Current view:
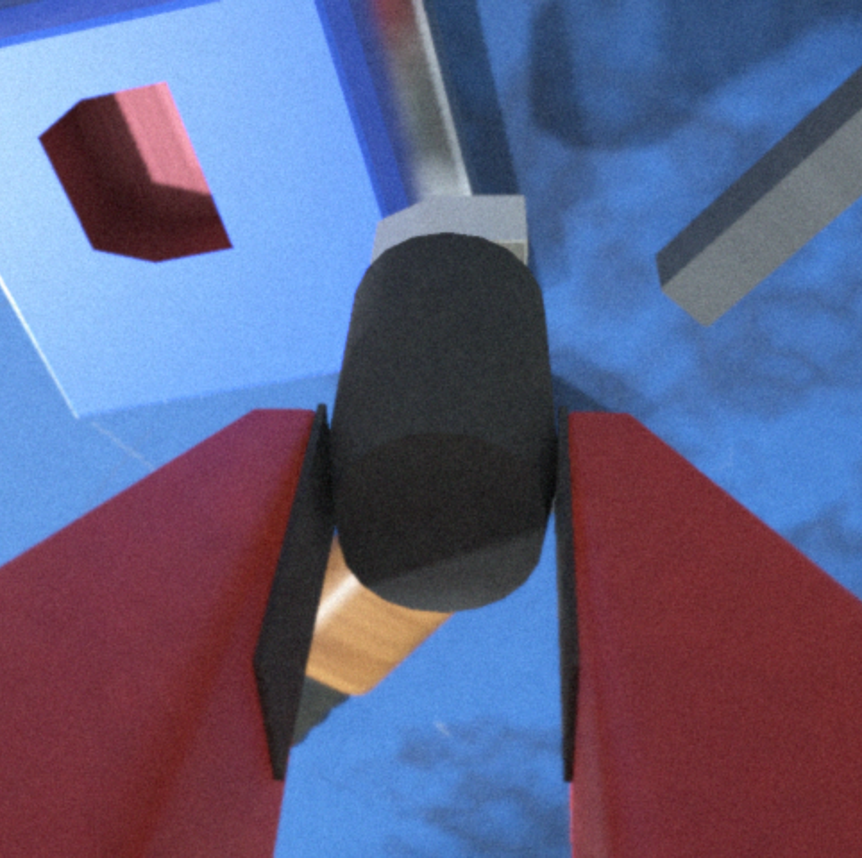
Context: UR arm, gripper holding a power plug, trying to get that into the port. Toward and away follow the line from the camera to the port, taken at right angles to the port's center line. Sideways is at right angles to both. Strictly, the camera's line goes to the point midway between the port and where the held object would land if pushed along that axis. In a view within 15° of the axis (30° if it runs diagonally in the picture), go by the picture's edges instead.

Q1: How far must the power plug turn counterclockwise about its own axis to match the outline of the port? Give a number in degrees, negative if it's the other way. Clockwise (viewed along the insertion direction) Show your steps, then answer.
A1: Across its tip, its midline runs from [381, 278] to [523, 278]
Matched to the port, that would run from [383, 291] to [521, 264]
So it's rolled about 12° clockwise
Final answer: 12

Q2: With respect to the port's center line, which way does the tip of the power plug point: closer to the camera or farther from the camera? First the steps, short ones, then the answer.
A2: If it were straight, the power plug would be seen about 30° from end-on
It's seen about 28° from end-on
Its rear end leans 30 - 28 = 2° closer to the camera, so its tip points farther from the camera
Final answer: farther

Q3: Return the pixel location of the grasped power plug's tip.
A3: [452, 278]

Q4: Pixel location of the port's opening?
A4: [133, 182]

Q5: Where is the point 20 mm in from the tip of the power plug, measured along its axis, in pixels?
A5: [446, 406]

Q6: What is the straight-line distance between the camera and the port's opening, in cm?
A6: 11.2 cm

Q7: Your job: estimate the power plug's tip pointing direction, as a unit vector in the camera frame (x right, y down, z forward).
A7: [-0.04, -0.59, 0.81]

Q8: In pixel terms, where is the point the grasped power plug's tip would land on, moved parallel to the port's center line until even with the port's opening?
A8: [456, 238]
